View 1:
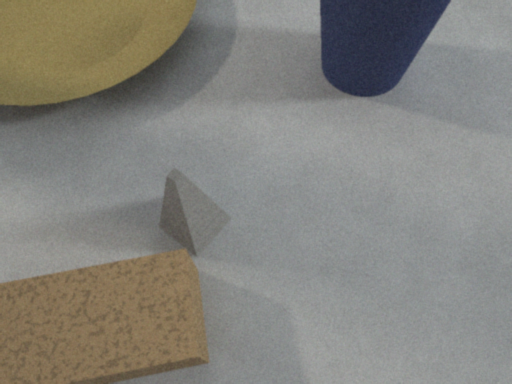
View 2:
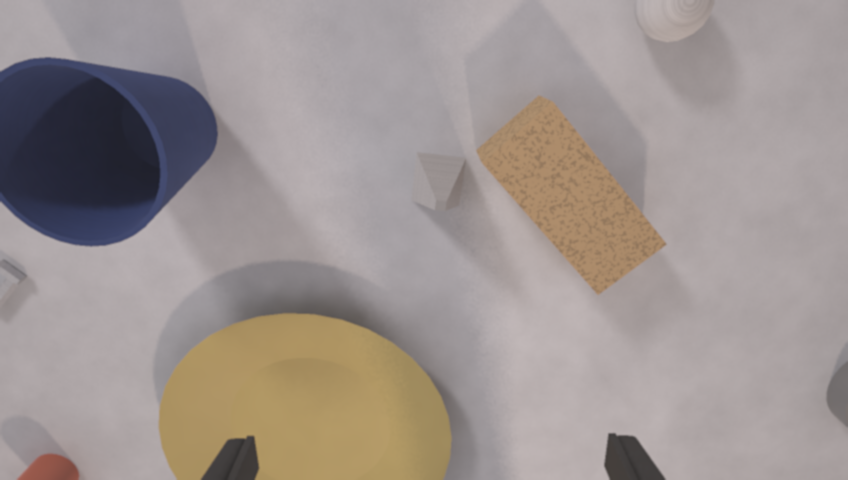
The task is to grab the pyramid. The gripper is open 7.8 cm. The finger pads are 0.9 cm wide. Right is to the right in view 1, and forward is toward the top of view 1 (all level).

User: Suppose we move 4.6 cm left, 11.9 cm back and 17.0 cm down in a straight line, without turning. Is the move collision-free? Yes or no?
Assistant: Yes
